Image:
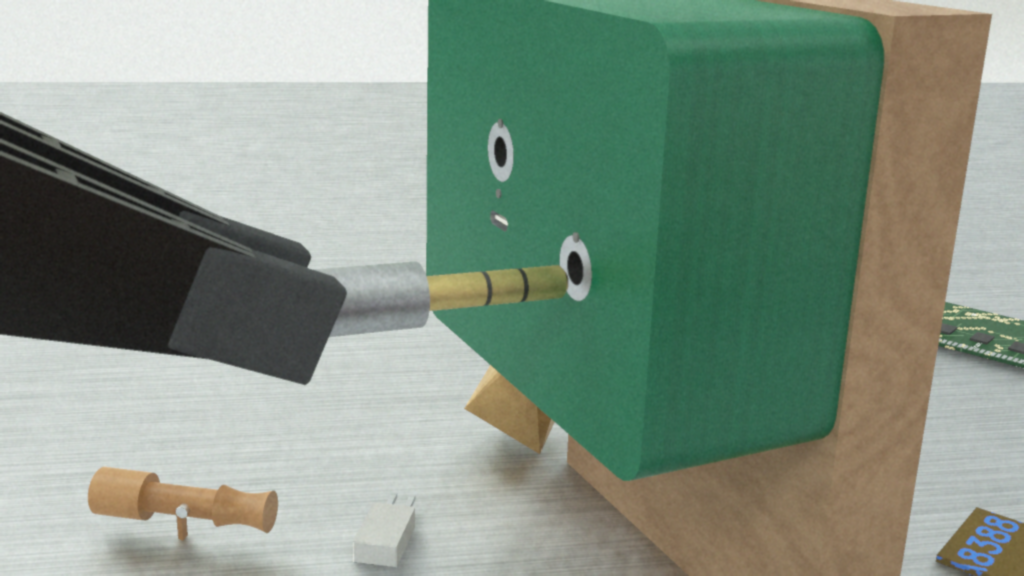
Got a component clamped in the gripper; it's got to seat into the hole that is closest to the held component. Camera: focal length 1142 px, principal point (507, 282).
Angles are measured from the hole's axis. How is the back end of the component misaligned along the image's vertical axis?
Tilted up
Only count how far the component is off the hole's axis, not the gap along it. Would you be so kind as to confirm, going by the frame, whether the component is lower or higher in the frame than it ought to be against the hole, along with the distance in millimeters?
Lower, 2.2 mm
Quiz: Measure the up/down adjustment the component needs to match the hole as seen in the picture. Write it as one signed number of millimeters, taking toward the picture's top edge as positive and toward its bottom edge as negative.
+2.2 mm
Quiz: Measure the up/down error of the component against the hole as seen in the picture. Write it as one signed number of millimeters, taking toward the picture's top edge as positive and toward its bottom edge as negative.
-2.2 mm
